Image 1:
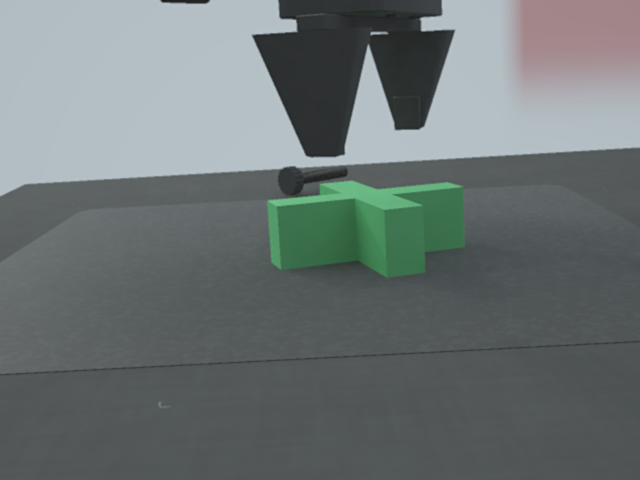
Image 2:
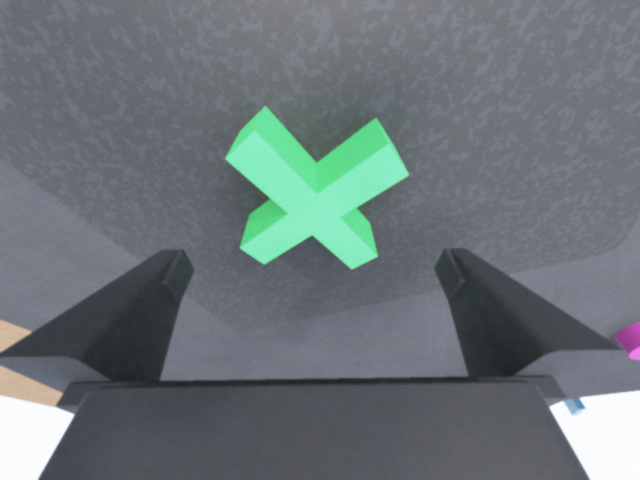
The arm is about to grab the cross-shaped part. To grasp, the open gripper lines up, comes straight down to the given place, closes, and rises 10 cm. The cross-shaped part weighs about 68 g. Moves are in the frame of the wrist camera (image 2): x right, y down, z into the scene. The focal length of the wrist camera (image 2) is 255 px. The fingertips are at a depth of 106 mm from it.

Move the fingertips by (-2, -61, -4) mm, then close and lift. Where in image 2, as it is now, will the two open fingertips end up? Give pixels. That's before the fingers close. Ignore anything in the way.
(178, 105) and (437, 106)

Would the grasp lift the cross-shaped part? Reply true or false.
false

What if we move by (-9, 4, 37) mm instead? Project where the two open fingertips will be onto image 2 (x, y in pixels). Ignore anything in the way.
(207, 262) and (391, 261)

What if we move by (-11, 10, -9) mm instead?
(147, 288) and (419, 286)

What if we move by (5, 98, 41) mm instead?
(235, 425) and (415, 422)

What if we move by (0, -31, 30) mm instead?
(218, 197) and (412, 197)

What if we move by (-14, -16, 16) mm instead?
(177, 222) and (392, 221)

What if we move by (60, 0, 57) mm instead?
(330, 252) and (490, 251)
